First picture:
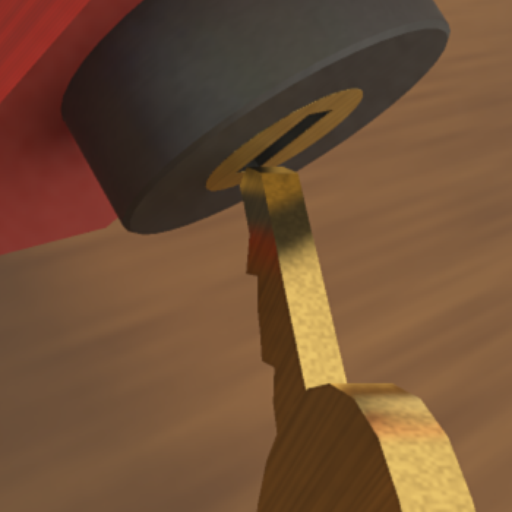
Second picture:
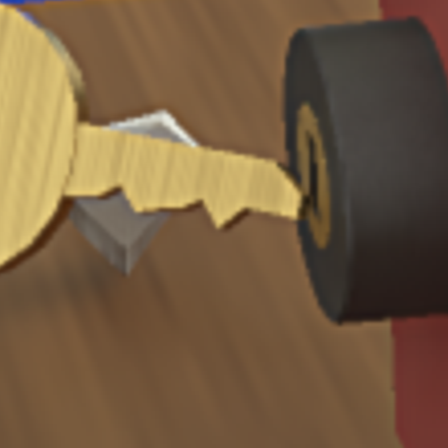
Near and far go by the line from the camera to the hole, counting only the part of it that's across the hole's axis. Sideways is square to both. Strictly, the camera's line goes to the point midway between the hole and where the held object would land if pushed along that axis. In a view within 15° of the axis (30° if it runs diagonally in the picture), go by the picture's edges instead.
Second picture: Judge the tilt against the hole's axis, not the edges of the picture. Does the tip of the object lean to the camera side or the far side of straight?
It leans to the camera side, by 29°.
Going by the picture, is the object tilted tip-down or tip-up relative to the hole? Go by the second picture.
tip-down
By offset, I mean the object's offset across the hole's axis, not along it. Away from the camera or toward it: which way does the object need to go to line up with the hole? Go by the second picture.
toward
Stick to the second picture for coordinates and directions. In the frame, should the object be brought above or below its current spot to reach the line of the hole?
Above
